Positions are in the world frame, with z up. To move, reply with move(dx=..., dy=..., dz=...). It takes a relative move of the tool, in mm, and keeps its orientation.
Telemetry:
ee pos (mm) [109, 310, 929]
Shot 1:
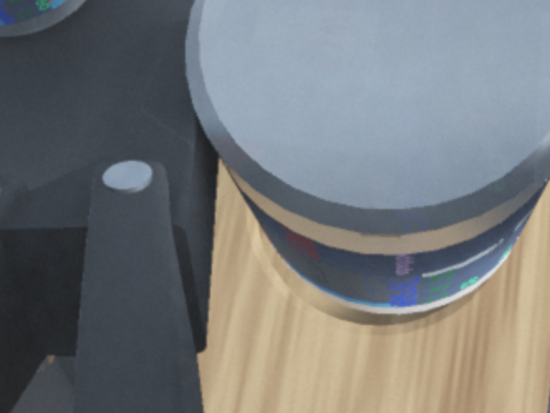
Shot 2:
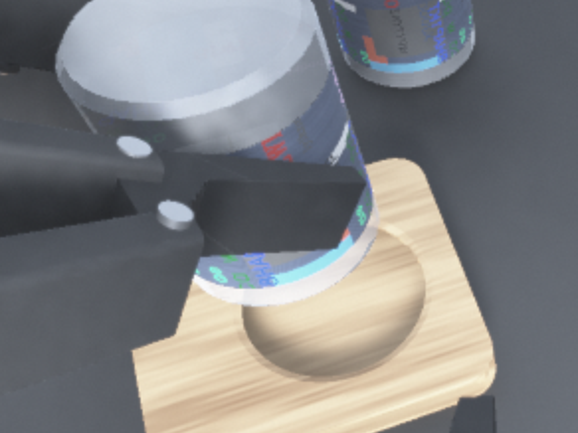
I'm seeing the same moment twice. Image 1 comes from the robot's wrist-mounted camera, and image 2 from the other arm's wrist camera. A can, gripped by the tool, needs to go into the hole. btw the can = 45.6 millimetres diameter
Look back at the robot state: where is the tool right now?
[109, 310, 929]
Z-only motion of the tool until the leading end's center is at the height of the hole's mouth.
move(dx=0, dy=0, dz=-29)
